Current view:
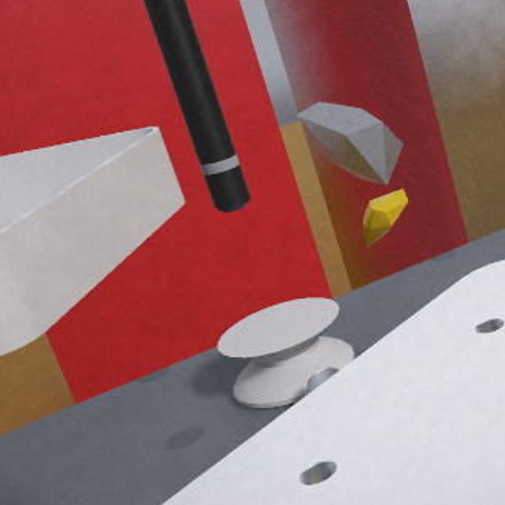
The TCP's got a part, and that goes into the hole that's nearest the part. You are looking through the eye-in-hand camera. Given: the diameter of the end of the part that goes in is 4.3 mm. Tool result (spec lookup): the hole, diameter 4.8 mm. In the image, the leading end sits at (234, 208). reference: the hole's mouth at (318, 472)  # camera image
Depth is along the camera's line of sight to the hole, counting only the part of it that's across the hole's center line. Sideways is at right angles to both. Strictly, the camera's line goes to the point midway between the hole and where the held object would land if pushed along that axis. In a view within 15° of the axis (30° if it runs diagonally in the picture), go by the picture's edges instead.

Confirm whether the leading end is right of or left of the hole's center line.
Right
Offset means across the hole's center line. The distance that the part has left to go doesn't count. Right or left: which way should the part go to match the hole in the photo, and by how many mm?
Left, 0.8 mm
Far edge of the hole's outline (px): (315, 464)
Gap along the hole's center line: 3.86 cm
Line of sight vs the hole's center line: 59°
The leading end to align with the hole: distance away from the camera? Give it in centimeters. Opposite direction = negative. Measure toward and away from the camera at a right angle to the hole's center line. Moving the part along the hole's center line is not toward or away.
-0.02
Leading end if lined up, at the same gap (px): (228, 210)
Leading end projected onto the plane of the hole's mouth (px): (323, 469)
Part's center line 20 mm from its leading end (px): (180, 48)
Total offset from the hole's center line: 0.08 cm
